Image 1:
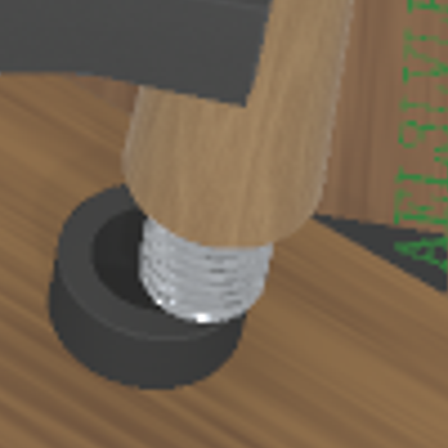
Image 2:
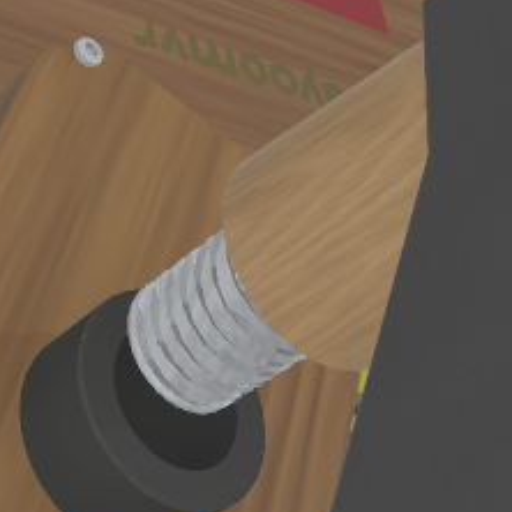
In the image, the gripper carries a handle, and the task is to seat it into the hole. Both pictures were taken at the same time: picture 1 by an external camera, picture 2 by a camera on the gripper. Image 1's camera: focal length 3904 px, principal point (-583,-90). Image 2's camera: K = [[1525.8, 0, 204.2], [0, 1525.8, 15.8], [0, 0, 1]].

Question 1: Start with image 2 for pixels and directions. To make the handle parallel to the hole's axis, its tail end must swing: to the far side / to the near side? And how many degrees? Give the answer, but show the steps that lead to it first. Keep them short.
Leading end at (182,347)
30 mm back along its center line: (371,219)
If it were straight, that would be at (369,215)
The difference has a component of 0.8 px to the near side
At about 5.73 px/mm, that's 0.8 / 5.73 = 0.1 mm
Its tail end leans asin(0.1 / 30) = 0° that way
Answer: 0°

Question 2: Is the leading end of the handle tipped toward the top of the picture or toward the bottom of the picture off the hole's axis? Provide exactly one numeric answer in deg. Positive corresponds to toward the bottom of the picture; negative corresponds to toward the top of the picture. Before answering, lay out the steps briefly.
Leading end at (182,347)
30 mm back along its center line: (371,219)
If it were straight, that would be at (369,215)
The difference has a component of 4.6 px toward the bottom of the picture
At about 10.4 px/mm, that's 4.6 / 10.4 = 0.4 mm
Its tail end leans asin(0.4 / 30) = 1° that way, so its leading end points toward the top of the picture
Answer: -1

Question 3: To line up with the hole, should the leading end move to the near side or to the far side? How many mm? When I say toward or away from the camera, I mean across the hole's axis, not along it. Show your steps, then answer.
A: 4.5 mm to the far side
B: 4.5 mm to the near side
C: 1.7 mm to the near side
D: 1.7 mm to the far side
Image 2: leading end at (182,347), hole at (176,395)
Image 1: leading end at (200,274), hole at (156,258)
Let g be the gap along the axis, d the offset away from image 2's camera, and s the offset downward in image 2
s ≈ -3.8 mm
In image 2 it looks 3.3 mm out along the axis: 0.73 g + 0.69 d + 0.01 s = 3.3
In image 1 it looks -0.7 mm out along the axis: 0.61 g - 0.62 d - 0.5 s = -0.7
Solving: g = 0.3 mm, d = 4.5 mm
Answer: B
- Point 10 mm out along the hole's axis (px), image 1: (166,211)
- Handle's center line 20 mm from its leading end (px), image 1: (221,178)
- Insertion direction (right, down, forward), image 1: [0.01, 0.66, 0.75]
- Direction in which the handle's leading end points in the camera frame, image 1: [0.03, 0.66, 0.75]
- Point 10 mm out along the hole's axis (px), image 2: (236,355)
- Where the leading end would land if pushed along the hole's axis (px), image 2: (180,348)
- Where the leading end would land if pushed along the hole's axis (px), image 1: (200,275)

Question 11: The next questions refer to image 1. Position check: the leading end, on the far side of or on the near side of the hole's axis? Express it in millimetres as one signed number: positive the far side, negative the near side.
-1.1

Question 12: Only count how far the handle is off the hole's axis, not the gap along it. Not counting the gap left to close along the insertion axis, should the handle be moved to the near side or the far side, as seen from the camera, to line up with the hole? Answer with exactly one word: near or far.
far

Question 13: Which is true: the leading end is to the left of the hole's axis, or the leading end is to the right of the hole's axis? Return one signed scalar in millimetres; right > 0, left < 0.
5.8
